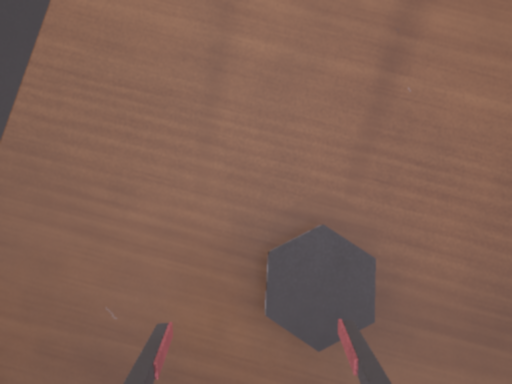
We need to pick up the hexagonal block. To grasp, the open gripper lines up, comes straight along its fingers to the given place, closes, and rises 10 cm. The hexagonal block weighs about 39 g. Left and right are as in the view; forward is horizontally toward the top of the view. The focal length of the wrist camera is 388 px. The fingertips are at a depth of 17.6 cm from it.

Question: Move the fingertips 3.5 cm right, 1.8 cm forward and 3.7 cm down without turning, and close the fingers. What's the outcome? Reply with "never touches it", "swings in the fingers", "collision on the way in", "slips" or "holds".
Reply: holds

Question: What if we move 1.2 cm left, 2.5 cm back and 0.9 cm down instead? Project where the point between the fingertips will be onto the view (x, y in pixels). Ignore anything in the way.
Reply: (228, 377)
